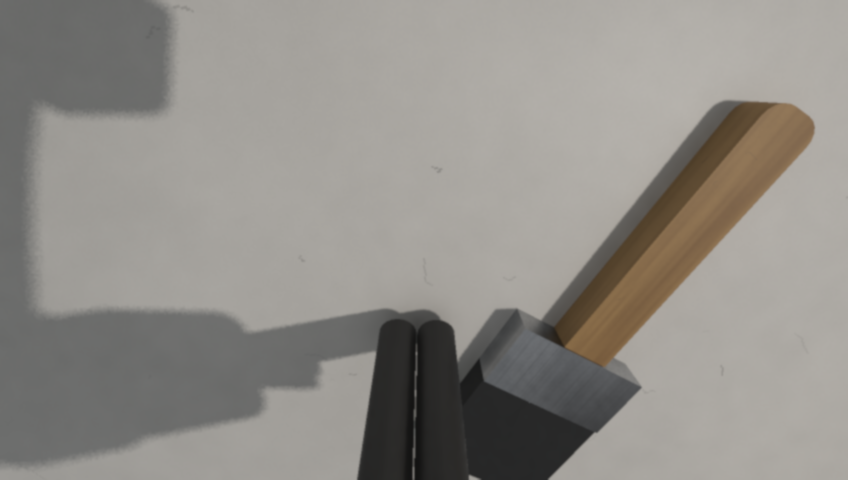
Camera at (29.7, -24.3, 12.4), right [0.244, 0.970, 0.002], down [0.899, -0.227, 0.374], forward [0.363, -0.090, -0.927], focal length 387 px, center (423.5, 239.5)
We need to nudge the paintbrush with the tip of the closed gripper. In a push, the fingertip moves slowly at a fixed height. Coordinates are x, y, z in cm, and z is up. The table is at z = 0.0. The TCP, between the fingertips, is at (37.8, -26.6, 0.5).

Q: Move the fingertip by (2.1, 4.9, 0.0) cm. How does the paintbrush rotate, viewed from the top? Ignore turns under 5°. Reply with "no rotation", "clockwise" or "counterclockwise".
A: no rotation
